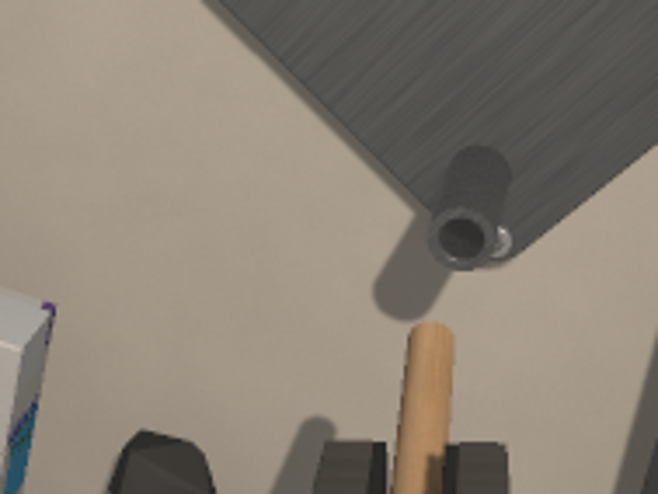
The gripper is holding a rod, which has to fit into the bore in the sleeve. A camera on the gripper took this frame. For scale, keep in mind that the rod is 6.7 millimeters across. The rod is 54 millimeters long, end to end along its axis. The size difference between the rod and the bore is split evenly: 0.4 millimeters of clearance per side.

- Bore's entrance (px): (461, 240)
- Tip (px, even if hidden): (431, 338)
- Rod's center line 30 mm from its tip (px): (419, 470)
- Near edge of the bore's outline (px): (467, 220)
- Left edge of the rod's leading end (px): (413, 334)
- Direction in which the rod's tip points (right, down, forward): [0.02, -0.57, 0.82]
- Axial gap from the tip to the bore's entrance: 34 mm
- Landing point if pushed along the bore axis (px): (459, 236)

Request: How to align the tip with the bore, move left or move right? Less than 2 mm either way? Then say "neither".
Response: neither

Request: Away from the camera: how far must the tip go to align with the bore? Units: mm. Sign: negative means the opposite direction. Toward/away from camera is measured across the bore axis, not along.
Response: 1

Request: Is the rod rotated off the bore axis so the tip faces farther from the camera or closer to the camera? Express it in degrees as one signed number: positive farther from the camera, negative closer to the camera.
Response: -2

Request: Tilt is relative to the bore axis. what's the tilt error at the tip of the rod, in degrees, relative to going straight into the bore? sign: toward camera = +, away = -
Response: +2°

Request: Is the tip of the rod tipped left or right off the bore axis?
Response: Left

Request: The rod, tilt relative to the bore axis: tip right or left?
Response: Left
